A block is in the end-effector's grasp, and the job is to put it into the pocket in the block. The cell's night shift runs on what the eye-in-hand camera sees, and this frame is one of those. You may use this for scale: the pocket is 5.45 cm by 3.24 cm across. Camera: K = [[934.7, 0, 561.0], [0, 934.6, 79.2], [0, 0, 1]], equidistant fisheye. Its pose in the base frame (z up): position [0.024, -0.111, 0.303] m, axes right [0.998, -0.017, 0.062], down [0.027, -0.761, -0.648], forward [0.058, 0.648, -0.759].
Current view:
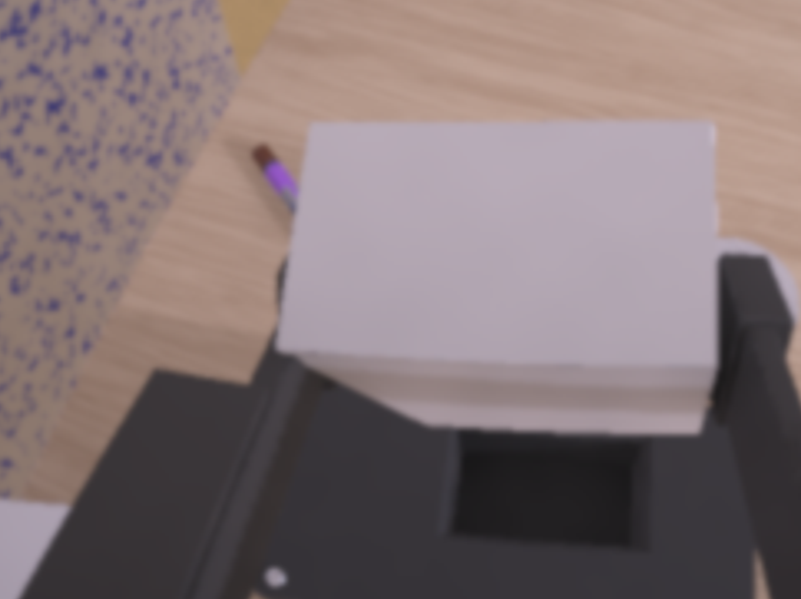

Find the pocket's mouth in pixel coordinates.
[548, 486]
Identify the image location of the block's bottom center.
[564, 354]
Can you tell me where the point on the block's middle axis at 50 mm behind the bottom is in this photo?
[526, 290]
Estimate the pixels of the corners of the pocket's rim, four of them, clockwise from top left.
[457, 424], [645, 439], [642, 546], [445, 531]
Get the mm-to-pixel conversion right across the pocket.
3.6
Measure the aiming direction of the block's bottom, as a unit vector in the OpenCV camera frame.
[0.11, 0.46, 0.88]
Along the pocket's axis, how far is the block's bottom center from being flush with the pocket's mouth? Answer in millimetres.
Can't tell exactly at this size: probably 71 to 99 mm. A closer look would help.
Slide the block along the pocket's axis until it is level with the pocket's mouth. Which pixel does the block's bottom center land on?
[543, 480]
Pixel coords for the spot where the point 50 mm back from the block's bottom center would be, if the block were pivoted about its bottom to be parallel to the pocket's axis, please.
[585, 221]
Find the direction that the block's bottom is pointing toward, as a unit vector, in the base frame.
[0.18, 0.22, -0.96]
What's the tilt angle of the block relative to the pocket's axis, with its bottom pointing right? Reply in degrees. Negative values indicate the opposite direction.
8
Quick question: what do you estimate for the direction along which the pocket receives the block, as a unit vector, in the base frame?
[0.00, 0.00, -1.00]
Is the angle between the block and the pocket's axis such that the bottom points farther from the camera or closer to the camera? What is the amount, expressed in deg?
farther, 14°
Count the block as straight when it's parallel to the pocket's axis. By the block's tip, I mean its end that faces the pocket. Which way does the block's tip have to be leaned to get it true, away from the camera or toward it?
Toward
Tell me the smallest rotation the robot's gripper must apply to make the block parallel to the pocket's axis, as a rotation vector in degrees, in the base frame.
[-13, 10, 0]
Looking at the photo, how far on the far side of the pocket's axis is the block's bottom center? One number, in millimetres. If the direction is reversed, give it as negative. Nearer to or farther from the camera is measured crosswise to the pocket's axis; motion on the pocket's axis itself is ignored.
1.5
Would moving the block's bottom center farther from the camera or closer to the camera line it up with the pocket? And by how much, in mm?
closer, 1.5 mm
